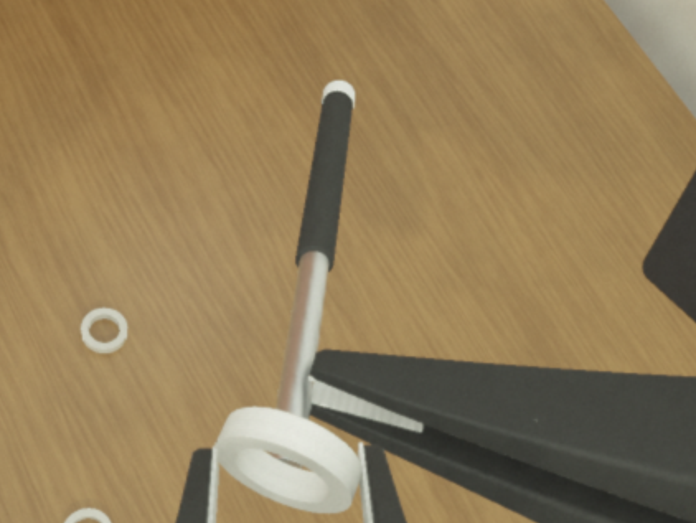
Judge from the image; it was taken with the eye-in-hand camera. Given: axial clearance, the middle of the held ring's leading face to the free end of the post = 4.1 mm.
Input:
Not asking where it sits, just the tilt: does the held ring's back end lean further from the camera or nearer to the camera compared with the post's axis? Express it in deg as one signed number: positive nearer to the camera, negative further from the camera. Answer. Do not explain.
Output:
-14
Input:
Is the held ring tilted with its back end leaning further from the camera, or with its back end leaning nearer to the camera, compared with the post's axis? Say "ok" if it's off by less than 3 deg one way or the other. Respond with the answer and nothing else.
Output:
further
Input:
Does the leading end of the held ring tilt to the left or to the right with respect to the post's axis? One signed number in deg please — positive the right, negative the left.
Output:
14
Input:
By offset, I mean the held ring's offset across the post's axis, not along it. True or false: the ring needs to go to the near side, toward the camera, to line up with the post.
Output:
False
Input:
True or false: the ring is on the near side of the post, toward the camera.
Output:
True
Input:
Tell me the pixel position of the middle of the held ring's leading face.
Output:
[294, 447]
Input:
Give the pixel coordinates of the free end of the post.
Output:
[283, 470]
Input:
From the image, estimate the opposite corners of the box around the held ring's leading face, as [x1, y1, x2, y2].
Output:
[228, 406, 362, 484]
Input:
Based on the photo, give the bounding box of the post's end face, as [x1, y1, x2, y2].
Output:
[265, 458, 302, 481]
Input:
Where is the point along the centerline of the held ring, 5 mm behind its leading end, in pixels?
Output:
[283, 473]
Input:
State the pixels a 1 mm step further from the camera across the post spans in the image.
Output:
3.4
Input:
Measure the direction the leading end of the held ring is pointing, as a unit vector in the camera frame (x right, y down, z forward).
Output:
[0.37, -0.79, 0.49]
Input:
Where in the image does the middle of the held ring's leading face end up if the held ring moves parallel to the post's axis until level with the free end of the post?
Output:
[296, 427]
